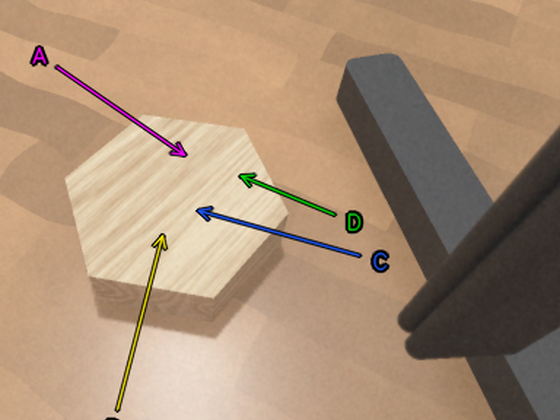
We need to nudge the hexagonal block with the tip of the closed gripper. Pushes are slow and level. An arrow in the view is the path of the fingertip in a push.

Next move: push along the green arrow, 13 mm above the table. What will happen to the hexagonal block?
It slides, and turns counterclockwise by about 15° (seen from above).
